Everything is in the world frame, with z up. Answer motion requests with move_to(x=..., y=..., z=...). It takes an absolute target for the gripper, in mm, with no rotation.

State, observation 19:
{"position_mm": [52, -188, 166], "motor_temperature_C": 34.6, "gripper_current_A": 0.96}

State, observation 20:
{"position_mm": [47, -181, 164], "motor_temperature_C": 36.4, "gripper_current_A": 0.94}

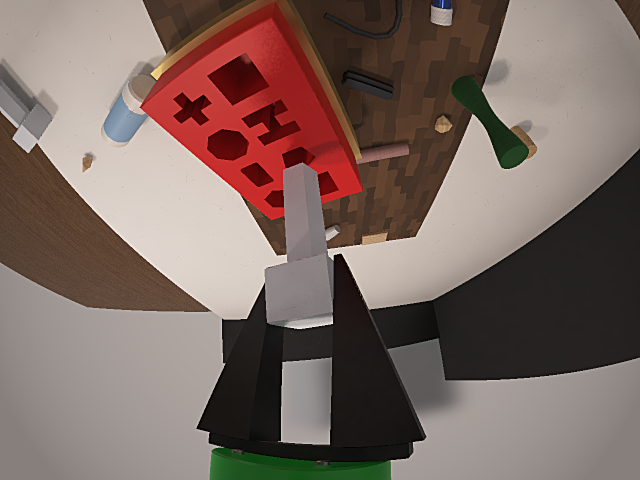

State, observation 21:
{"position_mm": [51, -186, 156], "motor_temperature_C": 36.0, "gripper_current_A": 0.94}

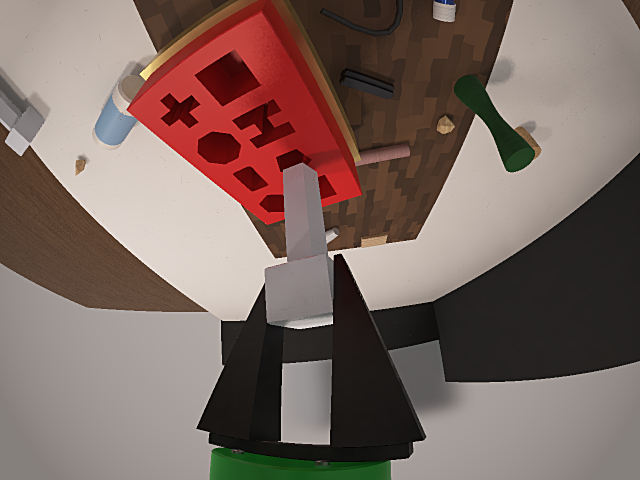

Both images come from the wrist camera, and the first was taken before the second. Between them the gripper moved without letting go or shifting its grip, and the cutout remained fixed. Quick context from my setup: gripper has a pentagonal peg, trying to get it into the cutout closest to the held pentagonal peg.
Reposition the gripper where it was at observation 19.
move_to(x=52, y=-188, z=166)
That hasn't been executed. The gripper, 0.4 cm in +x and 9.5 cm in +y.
move_to(x=55, y=-91, z=156)
